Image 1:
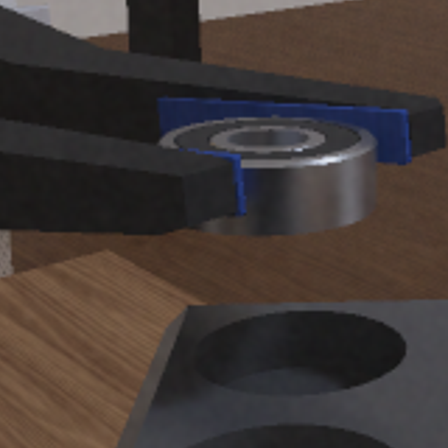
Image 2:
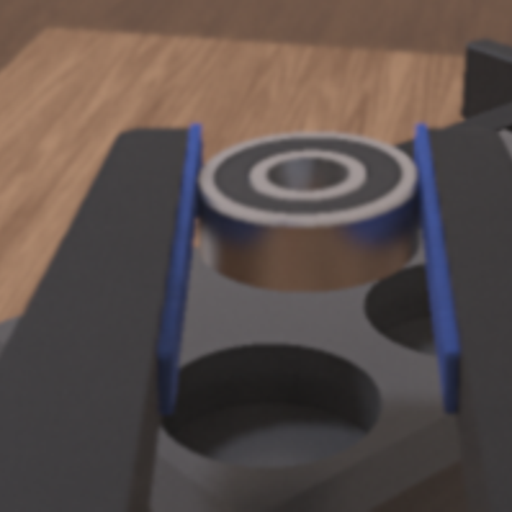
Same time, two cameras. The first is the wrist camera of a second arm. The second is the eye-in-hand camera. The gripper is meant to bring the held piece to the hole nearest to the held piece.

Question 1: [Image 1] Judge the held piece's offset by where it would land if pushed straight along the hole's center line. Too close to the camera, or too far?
Too close.

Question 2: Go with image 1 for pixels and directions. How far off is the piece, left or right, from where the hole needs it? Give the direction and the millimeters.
2.4 mm left
